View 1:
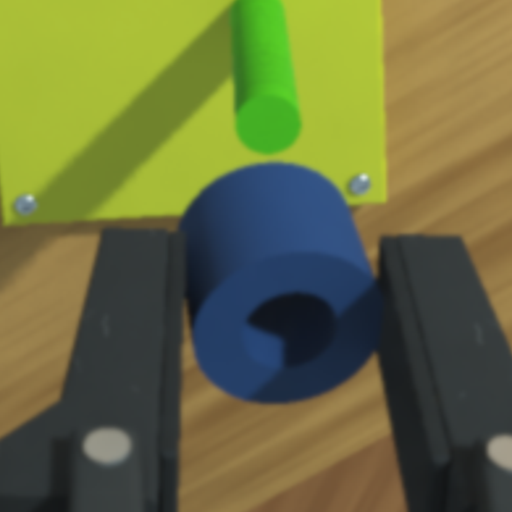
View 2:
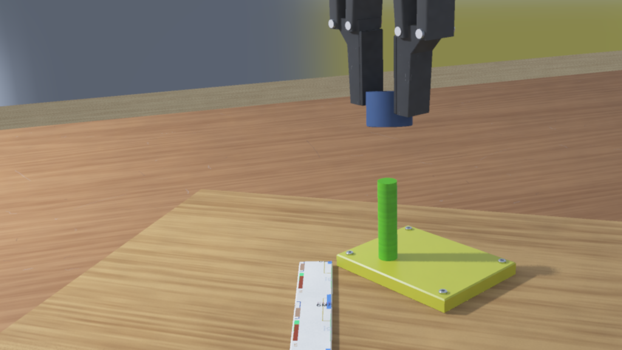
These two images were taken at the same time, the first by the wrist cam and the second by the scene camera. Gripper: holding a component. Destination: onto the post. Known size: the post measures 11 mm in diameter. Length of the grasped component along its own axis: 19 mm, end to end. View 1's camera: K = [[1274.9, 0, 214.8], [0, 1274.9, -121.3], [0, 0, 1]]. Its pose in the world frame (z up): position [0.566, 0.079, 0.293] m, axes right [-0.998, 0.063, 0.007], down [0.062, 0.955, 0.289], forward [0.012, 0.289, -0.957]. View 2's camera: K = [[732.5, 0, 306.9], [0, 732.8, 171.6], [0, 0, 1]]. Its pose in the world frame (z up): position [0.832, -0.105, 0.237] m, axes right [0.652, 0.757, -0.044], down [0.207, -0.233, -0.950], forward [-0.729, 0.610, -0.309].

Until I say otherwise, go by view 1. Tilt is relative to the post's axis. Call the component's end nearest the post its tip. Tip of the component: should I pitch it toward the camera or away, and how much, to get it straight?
Away, 8°
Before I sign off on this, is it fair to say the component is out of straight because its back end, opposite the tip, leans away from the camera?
Yes
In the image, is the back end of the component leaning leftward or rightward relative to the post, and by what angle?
Rightward, 7°
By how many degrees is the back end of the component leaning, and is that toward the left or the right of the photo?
7°, toward the right.
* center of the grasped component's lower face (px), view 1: (263,234)
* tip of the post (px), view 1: (268,124)
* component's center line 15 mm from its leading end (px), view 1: (284,309)
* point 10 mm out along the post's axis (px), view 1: (271,155)
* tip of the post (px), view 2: (387,180)
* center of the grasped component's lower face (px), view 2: (389,125)
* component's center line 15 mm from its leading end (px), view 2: (389,98)
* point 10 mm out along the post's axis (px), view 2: (387,163)
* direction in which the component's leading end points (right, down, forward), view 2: [0.03, 0.99, 0.13]
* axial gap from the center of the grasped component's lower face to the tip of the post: 32.2 mm
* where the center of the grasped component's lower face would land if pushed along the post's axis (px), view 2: (389,181)
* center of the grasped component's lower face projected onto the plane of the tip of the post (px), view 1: (255,125)
